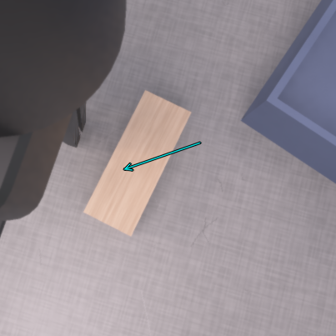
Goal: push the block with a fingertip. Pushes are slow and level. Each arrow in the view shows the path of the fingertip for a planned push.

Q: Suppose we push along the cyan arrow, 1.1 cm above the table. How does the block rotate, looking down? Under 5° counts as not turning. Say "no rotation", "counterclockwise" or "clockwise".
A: counterclockwise
